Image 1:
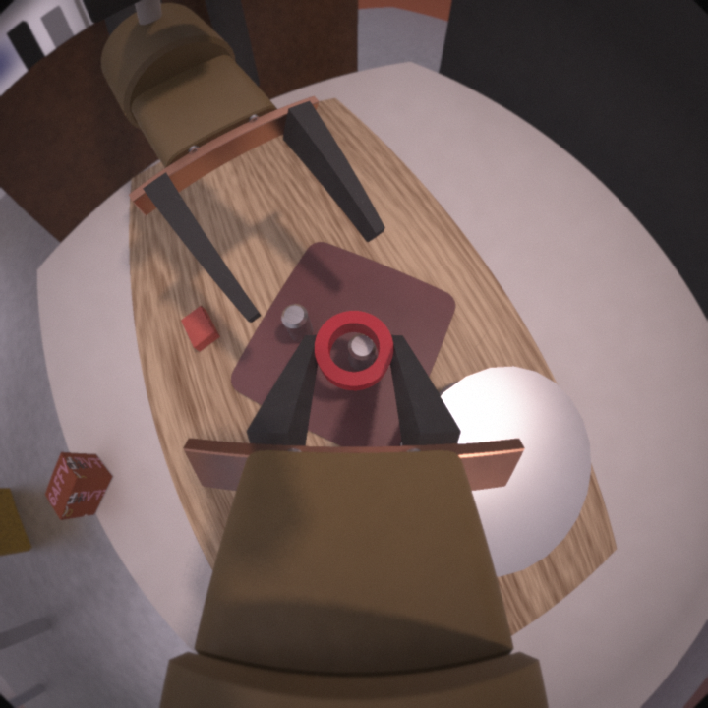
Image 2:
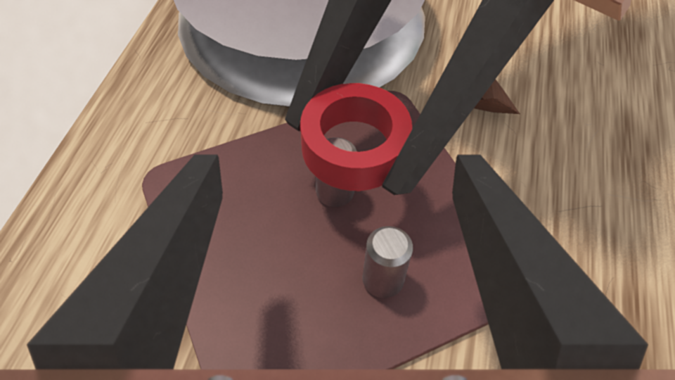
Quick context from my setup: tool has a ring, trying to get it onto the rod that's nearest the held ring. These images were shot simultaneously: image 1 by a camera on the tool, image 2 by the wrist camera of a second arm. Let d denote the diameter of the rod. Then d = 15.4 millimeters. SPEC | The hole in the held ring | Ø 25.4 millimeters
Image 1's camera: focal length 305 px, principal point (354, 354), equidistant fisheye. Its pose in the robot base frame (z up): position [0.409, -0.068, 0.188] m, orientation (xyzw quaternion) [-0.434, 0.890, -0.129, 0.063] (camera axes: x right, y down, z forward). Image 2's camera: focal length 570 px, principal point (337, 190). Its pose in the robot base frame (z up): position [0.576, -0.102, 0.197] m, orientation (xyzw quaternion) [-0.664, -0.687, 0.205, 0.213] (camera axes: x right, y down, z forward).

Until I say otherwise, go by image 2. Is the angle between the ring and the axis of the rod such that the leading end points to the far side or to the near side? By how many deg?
0°
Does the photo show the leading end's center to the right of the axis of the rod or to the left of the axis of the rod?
Right
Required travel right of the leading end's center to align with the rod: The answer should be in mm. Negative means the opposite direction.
-6.7
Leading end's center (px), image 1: (353, 354)
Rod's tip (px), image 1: (362, 345)
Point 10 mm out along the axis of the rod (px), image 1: (362, 339)
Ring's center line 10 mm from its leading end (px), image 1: (353, 349)
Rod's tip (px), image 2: (336, 150)
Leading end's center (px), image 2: (354, 147)
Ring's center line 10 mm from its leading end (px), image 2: (355, 130)
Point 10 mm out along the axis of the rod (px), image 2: (336, 132)
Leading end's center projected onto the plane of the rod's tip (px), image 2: (354, 148)
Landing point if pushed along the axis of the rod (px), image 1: (353, 354)
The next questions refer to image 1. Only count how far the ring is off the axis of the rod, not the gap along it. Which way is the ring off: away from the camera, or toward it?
toward
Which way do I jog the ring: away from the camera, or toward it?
away
